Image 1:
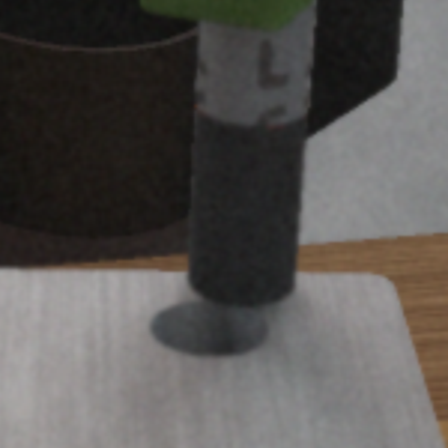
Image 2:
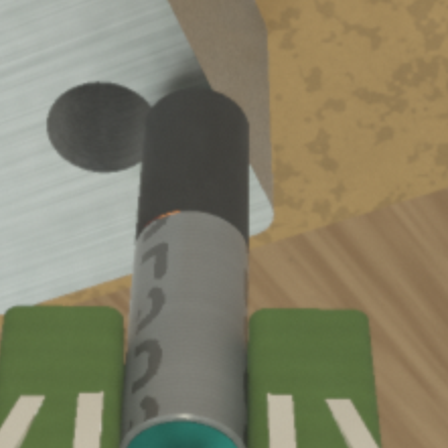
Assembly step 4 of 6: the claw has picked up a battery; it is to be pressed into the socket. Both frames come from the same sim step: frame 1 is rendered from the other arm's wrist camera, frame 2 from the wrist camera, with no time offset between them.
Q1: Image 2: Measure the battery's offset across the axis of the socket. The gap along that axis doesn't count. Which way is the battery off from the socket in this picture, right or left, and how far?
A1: Right, 9.3 mm

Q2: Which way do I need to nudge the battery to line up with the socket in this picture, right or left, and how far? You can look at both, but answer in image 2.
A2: Left, 9.3 mm

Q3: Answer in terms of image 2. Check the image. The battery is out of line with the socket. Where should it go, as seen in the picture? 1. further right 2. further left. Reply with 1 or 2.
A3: 2

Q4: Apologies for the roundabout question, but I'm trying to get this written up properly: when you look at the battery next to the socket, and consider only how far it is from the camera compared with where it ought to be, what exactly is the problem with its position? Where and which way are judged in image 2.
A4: It's too close to the camera

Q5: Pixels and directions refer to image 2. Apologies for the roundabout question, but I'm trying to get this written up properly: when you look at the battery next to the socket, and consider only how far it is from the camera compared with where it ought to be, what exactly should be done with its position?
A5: Move it farther from the camera

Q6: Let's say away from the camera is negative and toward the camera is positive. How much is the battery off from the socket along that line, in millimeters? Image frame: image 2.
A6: +0.8 mm
